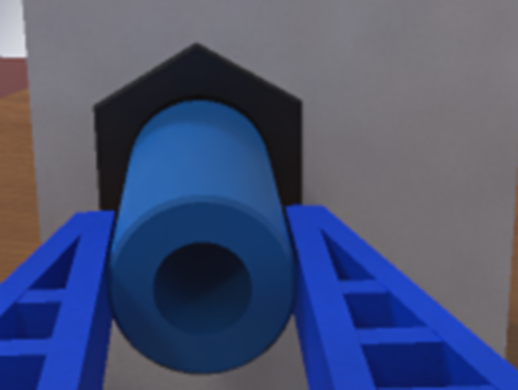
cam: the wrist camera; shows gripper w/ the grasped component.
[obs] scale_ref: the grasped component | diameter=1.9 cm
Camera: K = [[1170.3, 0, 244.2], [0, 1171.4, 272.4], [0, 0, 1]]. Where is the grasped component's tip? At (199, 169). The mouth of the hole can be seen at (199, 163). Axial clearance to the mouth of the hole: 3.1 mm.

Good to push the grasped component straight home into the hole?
Yes. It's lined up and straight, so slide it straight in.
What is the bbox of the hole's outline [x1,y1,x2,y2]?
[130, 94, 268, 229]
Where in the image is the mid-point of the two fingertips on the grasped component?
(201, 243)
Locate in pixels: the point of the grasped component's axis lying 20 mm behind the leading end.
(200, 211)
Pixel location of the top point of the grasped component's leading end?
(198, 101)
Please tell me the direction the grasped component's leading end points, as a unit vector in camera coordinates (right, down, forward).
[-0.04, -0.33, 0.94]
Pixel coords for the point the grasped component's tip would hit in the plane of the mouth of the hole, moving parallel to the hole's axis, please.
(199, 164)
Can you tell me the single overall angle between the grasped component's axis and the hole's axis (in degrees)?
0°
